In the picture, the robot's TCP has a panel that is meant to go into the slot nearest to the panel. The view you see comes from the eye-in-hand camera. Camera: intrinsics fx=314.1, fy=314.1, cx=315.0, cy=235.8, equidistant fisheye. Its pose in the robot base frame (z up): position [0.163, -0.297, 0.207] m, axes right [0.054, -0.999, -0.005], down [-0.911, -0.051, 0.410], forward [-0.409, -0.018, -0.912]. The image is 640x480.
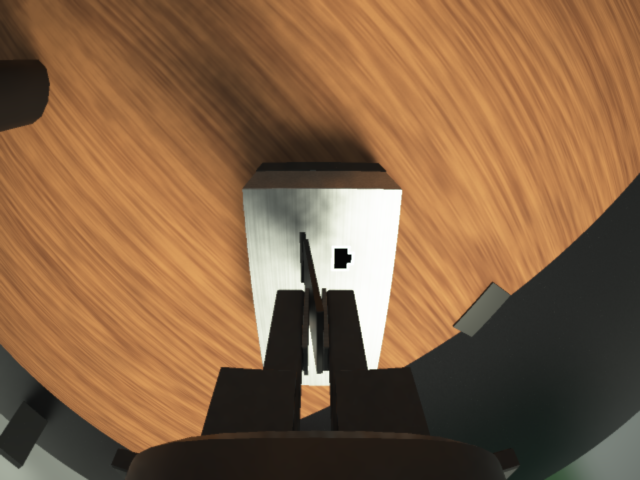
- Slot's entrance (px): (303, 258)
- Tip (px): (306, 266)
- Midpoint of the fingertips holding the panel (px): (315, 299)
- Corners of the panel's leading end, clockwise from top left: (303, 239), (308, 238), (308, 291), (304, 291)
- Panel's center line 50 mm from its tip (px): (318, 337)
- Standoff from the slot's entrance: 10 mm
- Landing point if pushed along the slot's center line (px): (306, 256)
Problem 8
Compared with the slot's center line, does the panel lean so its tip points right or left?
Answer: Left
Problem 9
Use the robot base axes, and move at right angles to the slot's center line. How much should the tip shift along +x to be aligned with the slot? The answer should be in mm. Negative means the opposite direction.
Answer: -1
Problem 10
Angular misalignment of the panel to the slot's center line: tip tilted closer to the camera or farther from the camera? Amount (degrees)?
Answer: Farther, 1°
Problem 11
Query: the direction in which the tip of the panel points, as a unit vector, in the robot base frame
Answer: [-0.02, 0.11, -0.99]
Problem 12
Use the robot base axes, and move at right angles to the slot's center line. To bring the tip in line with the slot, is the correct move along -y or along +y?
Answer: +y
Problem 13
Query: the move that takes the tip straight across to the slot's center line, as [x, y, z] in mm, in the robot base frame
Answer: [-1.3, 1.8, 0.0]
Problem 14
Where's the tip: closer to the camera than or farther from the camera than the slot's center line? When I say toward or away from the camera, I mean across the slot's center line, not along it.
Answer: Closer
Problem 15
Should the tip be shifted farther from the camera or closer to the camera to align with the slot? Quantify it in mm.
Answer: Farther, 1 mm
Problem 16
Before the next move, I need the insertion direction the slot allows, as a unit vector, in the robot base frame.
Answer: [0.00, 0.00, -1.00]
